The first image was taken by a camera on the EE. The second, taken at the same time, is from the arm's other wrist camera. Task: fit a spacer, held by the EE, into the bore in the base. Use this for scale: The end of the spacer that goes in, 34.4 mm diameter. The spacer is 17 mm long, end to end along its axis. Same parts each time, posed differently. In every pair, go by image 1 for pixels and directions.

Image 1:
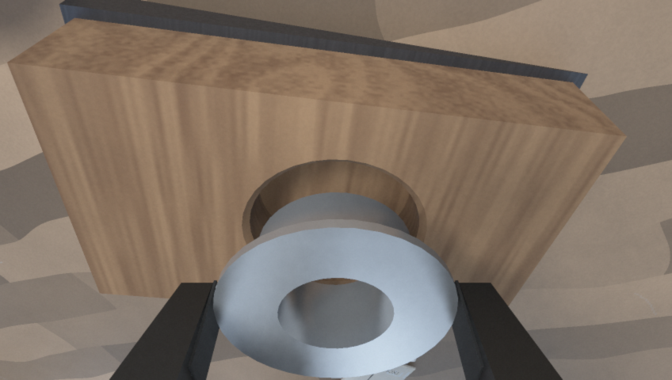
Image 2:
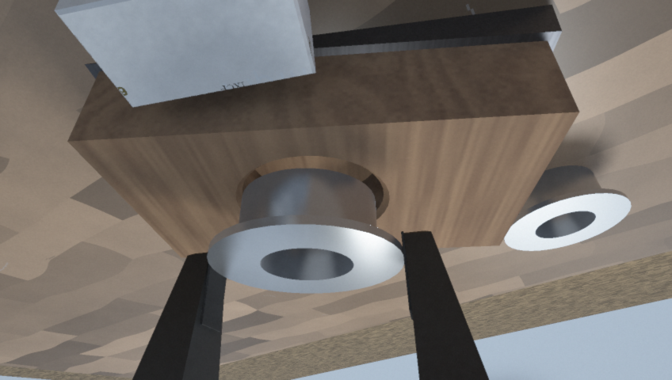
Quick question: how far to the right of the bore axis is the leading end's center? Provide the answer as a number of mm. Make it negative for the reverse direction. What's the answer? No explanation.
0
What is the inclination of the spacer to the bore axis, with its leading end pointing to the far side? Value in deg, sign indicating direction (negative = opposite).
3
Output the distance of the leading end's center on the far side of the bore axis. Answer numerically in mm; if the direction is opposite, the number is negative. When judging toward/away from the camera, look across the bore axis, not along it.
3
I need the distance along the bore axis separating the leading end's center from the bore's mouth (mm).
3 mm

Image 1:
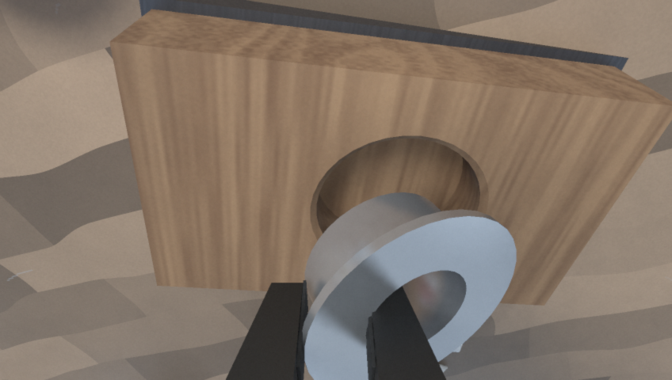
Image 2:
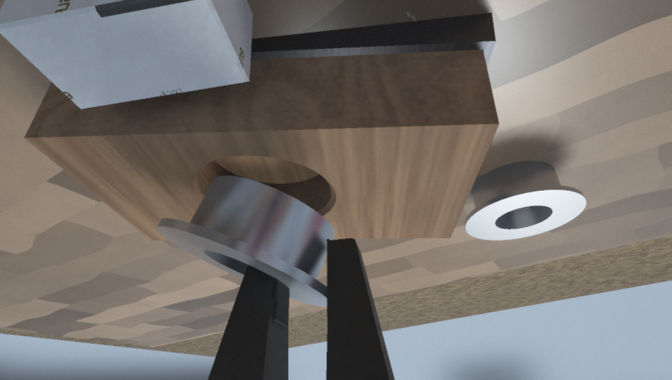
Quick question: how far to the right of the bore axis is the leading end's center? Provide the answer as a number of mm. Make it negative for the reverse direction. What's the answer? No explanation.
-7
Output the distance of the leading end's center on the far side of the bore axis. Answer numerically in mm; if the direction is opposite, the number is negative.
4
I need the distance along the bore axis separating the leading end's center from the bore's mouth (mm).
8 mm

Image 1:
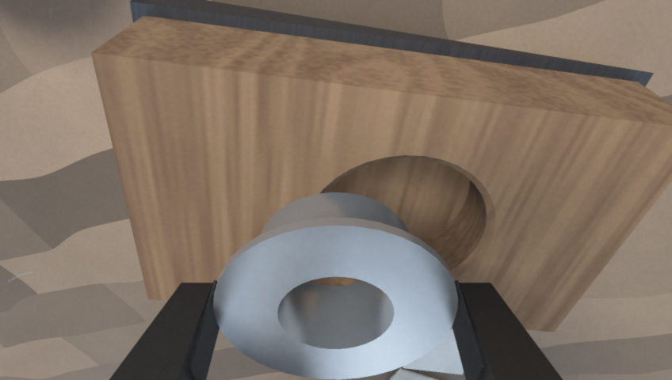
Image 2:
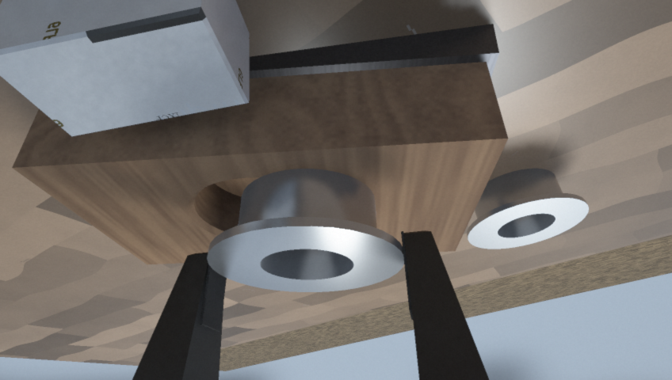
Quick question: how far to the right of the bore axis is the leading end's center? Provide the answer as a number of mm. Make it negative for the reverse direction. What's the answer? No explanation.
-14
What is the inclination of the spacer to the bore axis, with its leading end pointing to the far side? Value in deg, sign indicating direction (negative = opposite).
1
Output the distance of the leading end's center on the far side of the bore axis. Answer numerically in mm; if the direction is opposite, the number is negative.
4
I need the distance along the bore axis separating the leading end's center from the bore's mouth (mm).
0 mm
